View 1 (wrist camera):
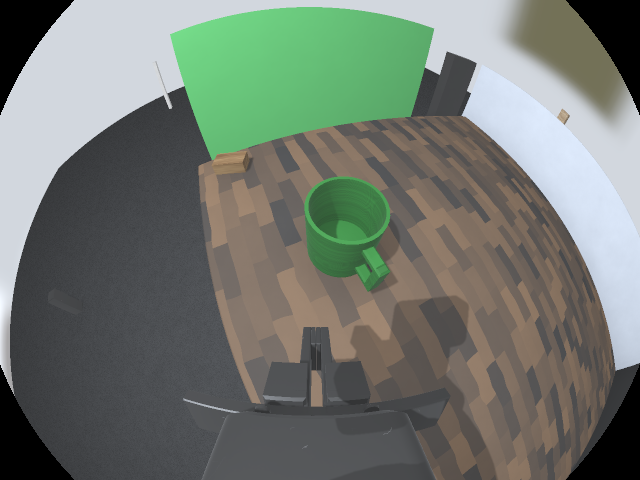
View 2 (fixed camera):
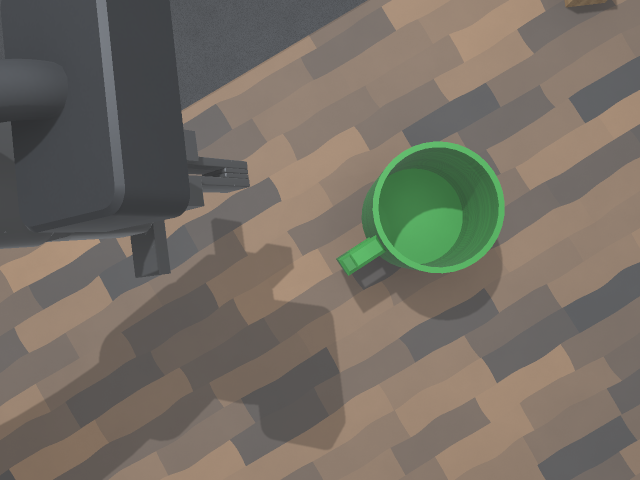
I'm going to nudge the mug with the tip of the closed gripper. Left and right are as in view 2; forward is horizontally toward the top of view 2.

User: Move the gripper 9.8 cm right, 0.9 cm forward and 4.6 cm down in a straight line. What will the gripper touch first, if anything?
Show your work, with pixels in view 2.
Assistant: Path of the gripper's tip: (236, 177) to (400, 174)
Height above the table: 9.8 cm to 5.3 cm
After 8.0 cm, a finger hits the mug at (376, 183).
Answer: The mug
